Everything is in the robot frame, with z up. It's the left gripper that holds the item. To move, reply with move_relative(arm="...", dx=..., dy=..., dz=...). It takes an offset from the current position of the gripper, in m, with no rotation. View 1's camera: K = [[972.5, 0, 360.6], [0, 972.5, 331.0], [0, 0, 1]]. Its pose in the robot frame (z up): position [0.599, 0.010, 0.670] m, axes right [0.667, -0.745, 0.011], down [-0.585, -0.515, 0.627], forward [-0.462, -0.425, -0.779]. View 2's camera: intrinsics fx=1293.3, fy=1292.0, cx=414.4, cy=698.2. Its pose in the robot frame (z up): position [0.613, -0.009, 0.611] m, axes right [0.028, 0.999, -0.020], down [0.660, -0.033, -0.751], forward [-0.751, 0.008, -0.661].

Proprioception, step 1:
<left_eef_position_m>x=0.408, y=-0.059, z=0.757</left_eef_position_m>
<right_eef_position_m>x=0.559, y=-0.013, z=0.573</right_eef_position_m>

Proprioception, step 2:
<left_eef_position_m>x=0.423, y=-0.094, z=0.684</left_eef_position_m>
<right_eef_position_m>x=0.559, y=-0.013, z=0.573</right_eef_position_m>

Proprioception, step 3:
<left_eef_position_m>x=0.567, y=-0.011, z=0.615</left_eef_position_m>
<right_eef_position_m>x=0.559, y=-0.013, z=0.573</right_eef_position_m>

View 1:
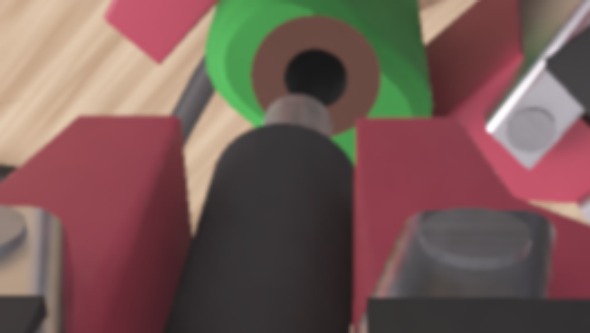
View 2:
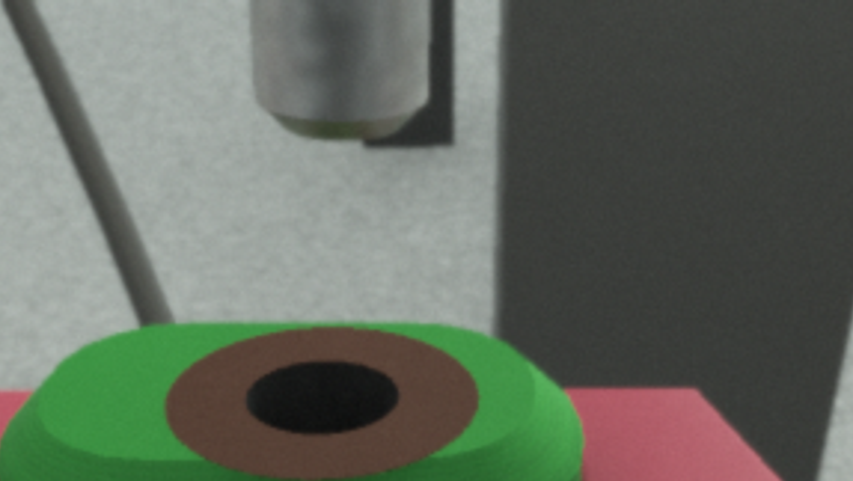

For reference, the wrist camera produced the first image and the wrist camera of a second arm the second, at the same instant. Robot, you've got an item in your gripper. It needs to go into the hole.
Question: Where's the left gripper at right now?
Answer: x=0.567, y=-0.011, z=0.615
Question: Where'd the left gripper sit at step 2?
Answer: x=0.423, y=-0.094, z=0.684
